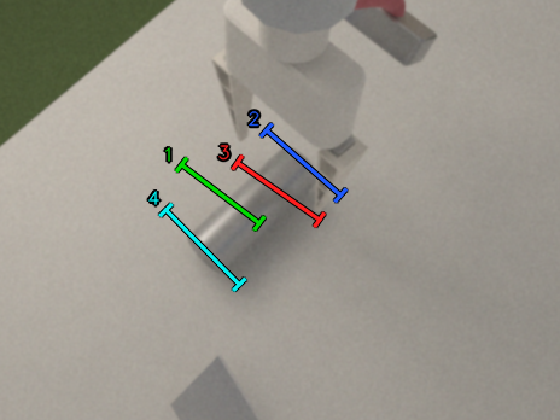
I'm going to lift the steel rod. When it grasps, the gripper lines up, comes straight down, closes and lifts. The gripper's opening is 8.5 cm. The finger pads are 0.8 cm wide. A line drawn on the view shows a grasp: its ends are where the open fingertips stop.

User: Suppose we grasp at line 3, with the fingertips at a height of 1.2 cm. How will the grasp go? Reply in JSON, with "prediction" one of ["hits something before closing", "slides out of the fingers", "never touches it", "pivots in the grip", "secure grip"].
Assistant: {"prediction": "pivots in the grip"}
